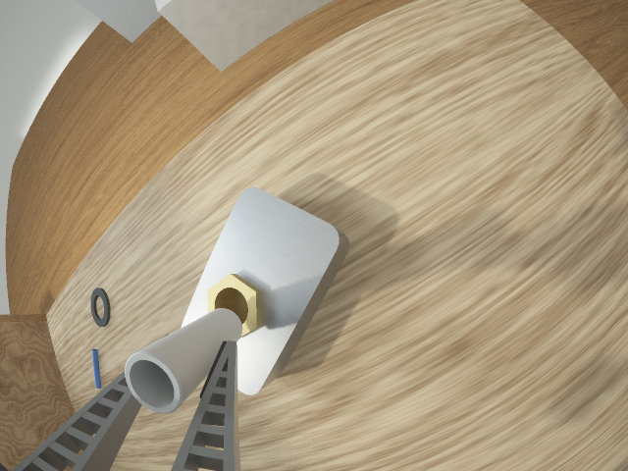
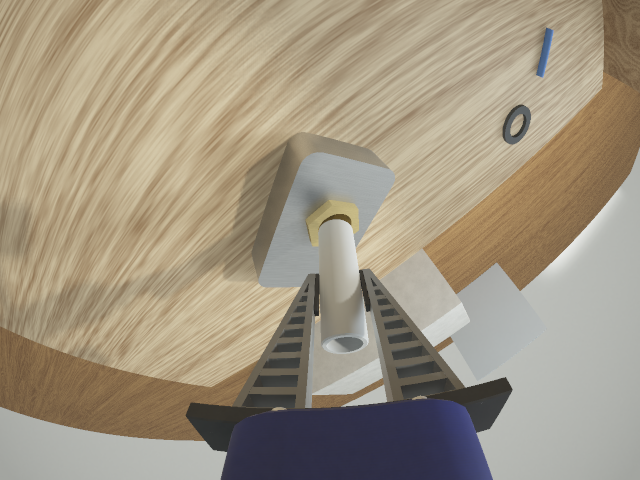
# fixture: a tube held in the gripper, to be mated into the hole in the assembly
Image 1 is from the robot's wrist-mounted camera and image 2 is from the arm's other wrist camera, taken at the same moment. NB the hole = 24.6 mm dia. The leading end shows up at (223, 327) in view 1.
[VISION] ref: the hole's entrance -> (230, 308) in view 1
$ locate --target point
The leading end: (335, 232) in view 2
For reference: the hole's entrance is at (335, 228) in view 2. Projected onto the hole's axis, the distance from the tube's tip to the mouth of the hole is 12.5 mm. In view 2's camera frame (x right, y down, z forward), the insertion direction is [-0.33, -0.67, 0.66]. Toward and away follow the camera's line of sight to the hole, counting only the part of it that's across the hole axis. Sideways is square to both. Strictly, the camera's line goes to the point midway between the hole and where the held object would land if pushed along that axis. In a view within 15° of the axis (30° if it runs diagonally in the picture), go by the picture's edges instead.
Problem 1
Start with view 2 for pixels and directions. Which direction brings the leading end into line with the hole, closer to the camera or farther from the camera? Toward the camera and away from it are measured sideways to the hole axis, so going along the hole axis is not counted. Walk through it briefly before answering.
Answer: View 2: leading end at (335, 232), hole at (335, 228)
View 1: leading end at (223, 327), hole at (230, 308)
Let g be the gap along the axis, d the offset away from view 2's camera, and s the offset to the right in view 2
s ≈ -1.2 mm
In view 2 it looks 2.7 mm out along the axis: 0.74 g + 0.67 d = 2.7
In view 1 it looks 9.8 mm across the axis (down is positive): -1.0 d + 0.07 s = 9.8
Solving: g = 12.6 mm, d = -9.9 mm
=> farther

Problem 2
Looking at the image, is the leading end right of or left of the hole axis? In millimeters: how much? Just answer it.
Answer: left, 1.2 mm

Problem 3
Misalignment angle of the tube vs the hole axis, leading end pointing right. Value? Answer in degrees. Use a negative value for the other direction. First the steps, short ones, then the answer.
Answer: Leading end at (335, 232)
50 mm back along its center line: (341, 299)
If it were straight, that would be at (370, 296)
The difference has a component of 26.8 px left
At about 1.97 px/mm, that's 26.8 / 1.97 = 13.6 mm
Its tail end leans asin(13.6 / 50) = 16° that way, so its leading end points right
=> 16

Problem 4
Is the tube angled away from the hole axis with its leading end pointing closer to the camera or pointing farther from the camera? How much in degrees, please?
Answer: farther, 9 deg

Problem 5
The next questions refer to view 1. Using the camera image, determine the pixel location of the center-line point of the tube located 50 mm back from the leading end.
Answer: (184, 358)

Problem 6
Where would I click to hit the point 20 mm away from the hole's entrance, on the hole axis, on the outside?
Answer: (209, 311)

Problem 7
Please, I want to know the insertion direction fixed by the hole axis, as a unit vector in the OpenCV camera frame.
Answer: [0.30, 0.13, 0.94]

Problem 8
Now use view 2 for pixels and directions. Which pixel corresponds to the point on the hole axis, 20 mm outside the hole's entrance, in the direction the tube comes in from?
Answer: (346, 248)

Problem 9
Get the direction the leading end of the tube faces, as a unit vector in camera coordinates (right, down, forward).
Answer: [-0.02, -0.69, 0.72]

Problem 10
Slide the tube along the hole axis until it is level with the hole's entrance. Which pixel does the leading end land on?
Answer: (328, 220)

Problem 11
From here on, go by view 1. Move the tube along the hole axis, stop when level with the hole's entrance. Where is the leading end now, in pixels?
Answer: (236, 323)
